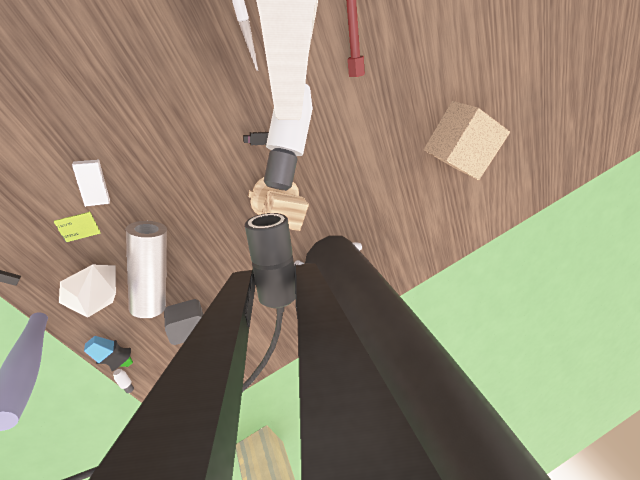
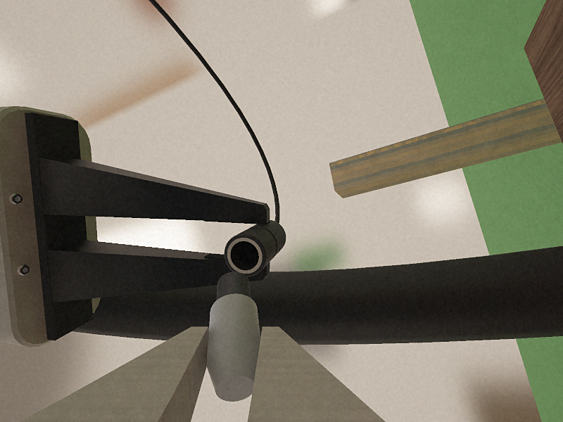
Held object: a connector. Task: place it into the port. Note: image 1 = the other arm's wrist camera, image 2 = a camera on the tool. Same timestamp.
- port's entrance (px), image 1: (266, 220)
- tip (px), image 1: (276, 188)
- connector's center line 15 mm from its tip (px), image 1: (285, 148)
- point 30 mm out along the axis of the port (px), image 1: (253, 140)
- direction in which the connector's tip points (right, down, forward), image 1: [-0.21, 0.98, 0.03]
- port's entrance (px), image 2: (244, 255)
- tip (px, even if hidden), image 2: (233, 281)
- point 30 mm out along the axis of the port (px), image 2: (206, 284)
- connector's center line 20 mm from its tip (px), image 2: (234, 327)
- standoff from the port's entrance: 11.9 mm
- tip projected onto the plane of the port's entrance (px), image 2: (245, 270)
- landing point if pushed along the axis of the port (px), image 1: (281, 218)
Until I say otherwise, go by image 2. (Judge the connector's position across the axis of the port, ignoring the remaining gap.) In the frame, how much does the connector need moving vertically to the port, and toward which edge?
5.6 mm, toward the top edge
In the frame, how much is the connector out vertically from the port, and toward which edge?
5.6 mm, toward the bottom edge
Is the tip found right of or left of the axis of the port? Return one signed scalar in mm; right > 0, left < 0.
+0.4
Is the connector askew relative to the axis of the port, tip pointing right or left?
left
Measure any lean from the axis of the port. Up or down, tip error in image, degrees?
Up 19°
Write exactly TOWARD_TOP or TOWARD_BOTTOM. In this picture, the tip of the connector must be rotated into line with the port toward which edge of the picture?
TOWARD_BOTTOM
